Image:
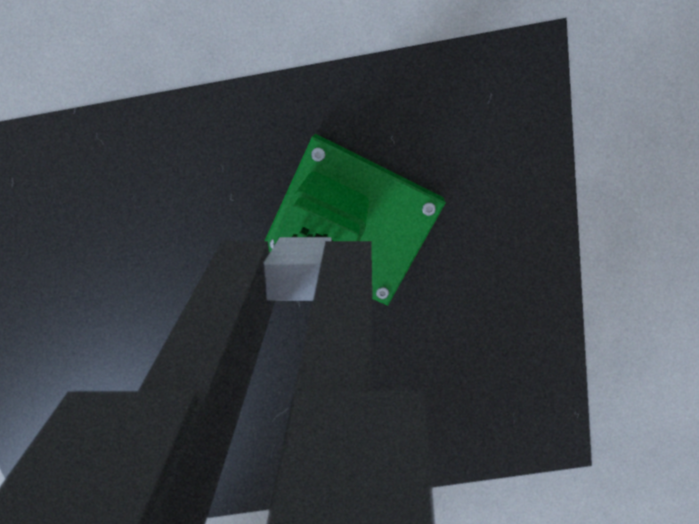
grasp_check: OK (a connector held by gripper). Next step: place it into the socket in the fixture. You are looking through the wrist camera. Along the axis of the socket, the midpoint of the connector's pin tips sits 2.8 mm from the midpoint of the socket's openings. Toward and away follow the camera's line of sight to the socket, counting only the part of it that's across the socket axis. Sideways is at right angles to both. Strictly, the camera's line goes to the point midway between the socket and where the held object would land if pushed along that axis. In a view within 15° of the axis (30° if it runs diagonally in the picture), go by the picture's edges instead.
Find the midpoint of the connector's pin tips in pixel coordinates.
(310, 243)
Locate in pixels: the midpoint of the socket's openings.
(315, 243)
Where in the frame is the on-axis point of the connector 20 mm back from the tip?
(301, 266)
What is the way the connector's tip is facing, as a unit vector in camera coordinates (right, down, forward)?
[0.00, -0.30, 0.95]
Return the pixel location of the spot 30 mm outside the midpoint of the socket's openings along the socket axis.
(300, 279)
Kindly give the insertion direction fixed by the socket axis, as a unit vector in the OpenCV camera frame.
[0.00, -0.30, 0.95]
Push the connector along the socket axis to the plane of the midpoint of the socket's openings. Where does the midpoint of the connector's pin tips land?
(312, 240)
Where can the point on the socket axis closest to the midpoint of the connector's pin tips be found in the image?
(314, 246)
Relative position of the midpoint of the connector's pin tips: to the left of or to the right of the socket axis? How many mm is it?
1 mm left
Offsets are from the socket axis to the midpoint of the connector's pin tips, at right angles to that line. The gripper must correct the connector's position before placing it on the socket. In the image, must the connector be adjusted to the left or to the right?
To the right
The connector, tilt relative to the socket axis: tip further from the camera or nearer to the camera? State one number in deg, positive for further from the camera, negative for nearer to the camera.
0
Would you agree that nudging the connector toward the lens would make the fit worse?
Yes
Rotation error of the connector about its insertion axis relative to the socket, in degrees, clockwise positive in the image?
-27
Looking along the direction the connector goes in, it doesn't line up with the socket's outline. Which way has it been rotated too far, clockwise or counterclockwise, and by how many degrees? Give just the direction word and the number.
counterclockwise 27
